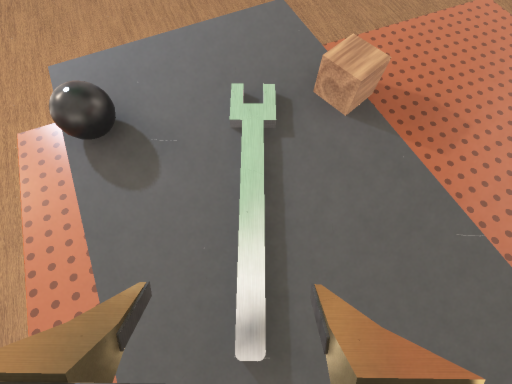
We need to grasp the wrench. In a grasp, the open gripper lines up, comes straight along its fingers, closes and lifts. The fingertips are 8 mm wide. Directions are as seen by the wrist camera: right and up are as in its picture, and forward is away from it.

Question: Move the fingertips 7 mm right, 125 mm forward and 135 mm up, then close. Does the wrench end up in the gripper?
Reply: No.

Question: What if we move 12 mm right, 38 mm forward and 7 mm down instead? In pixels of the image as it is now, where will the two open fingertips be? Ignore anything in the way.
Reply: (199, 277) and (318, 278)

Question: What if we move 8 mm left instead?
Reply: (131, 288) and (291, 290)

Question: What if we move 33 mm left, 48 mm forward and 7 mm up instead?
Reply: (126, 248) and (237, 249)

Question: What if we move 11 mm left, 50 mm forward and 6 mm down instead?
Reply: (166, 267) and (275, 269)
